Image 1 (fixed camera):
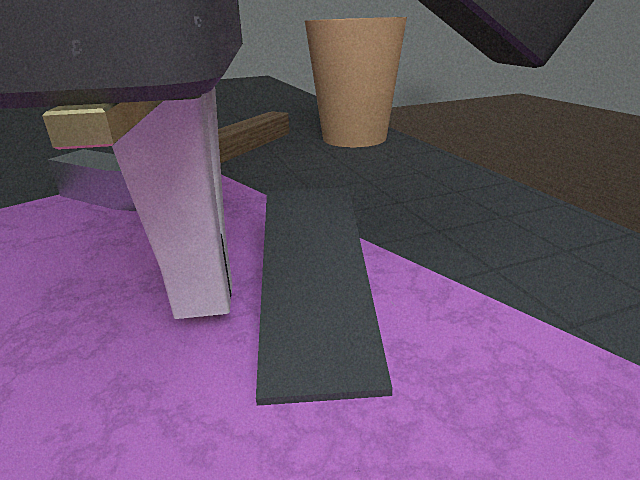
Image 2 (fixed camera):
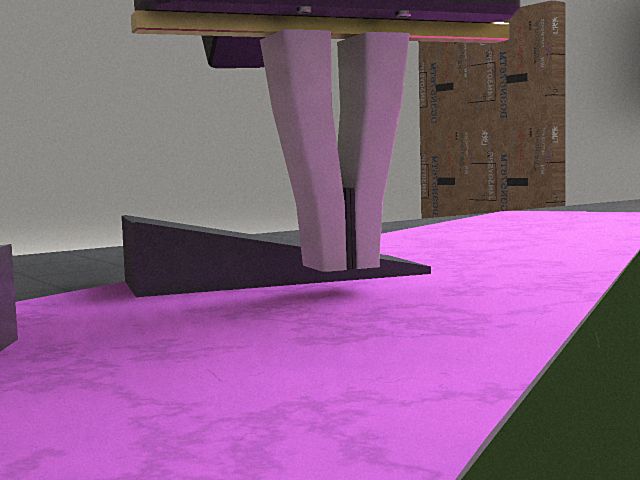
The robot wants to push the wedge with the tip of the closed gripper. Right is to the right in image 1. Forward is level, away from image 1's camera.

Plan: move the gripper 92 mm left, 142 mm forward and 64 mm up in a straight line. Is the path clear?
Yes
